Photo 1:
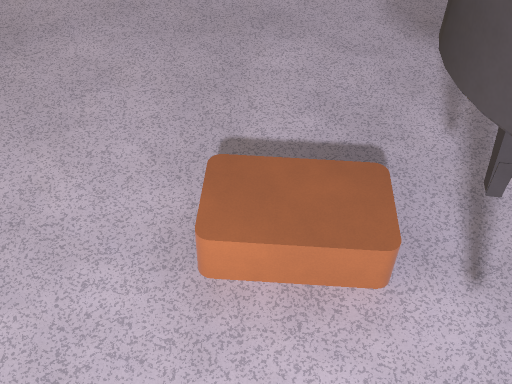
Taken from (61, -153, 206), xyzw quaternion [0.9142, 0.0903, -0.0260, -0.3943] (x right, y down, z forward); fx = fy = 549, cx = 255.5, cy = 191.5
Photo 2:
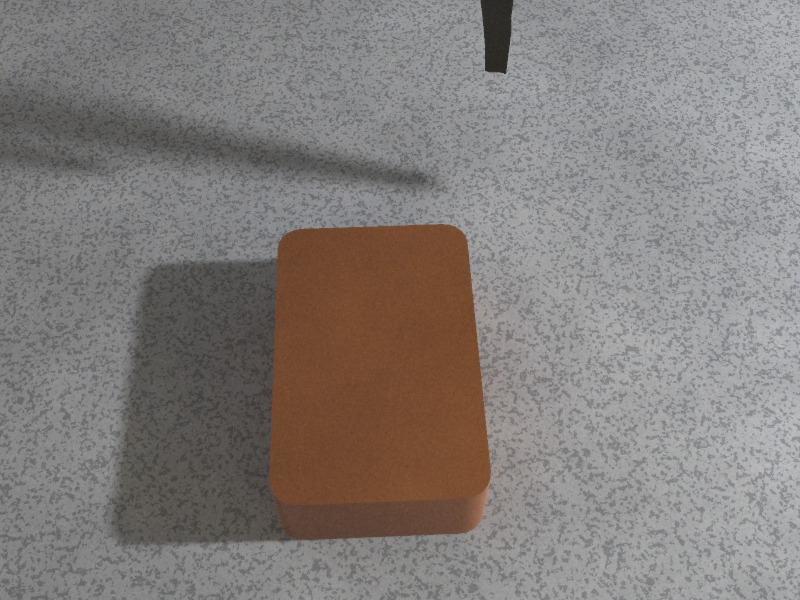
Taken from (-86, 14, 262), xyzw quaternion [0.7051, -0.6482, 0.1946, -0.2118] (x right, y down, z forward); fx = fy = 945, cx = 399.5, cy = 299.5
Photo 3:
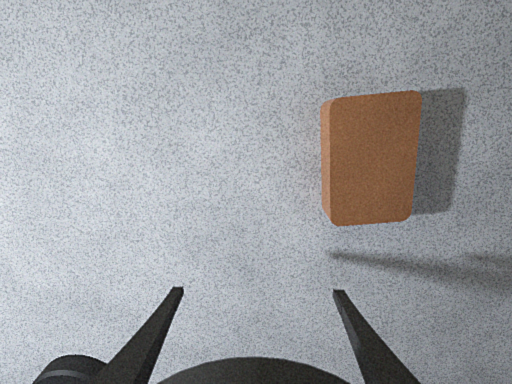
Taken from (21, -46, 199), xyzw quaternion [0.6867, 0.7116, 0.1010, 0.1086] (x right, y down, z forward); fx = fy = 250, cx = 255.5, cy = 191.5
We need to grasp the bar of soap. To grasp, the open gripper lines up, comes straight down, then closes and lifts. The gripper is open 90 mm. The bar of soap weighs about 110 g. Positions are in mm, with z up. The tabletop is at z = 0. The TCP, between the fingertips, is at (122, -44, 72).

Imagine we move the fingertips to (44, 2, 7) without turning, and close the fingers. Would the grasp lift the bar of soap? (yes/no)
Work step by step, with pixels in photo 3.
Open fingertips: (262, 148) and (381, 149)
Their height above the table: 7 mm
Way in: a finger hits the bar of soap at (395, 149).
Answer: no

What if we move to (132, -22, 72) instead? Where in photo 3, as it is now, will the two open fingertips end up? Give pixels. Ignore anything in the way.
(219, 303) and (365, 306)
